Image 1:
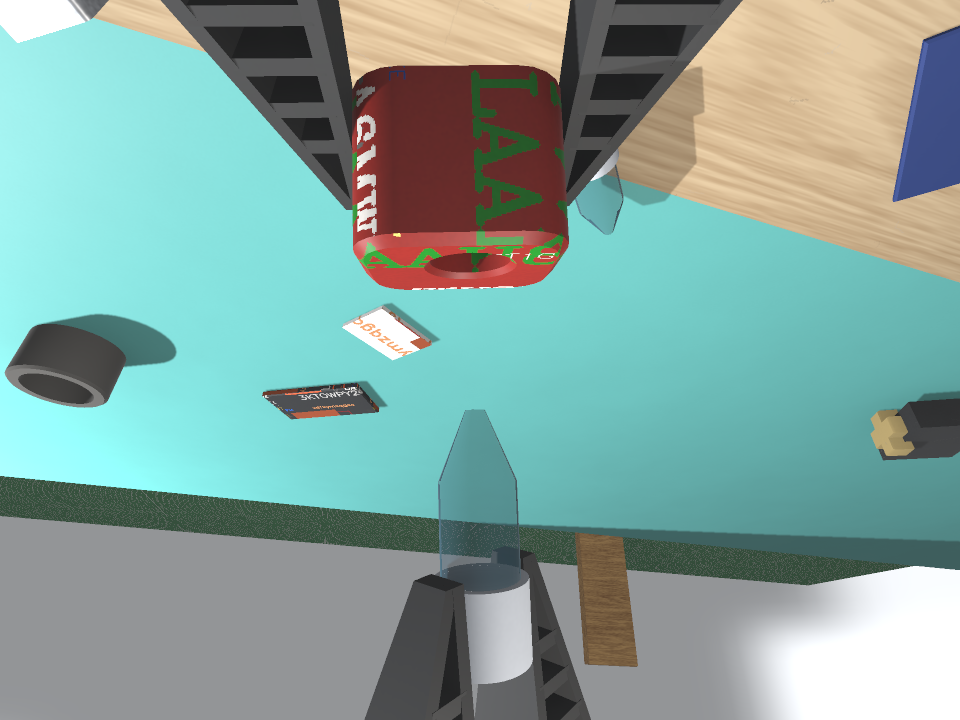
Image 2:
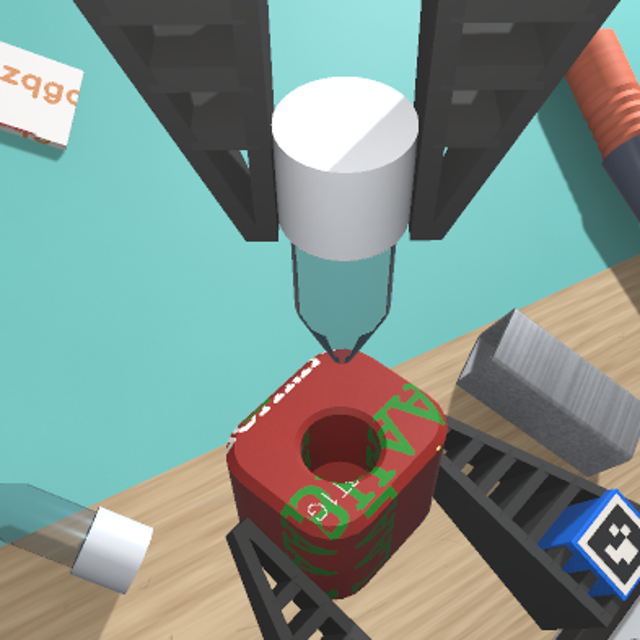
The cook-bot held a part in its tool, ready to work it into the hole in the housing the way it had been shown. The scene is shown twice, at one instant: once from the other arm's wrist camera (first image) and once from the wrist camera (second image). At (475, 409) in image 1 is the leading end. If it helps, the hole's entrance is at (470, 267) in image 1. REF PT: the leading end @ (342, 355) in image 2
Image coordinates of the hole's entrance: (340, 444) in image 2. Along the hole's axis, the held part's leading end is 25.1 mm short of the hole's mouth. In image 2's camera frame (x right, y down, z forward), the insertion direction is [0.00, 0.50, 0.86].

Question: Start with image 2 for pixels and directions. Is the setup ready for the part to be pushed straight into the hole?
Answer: Yes. It's lined up and straight, so guide it straight in.
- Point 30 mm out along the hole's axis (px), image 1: (476, 438)
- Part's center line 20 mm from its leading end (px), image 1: (479, 530)
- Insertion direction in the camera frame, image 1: [-0.03, -0.99, 0.11]
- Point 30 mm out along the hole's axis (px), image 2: (342, 333)
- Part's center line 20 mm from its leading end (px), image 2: (343, 257)
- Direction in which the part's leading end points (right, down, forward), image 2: [0.00, 0.50, 0.86]
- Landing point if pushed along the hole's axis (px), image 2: (340, 444)
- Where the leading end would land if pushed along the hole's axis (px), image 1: (470, 267)
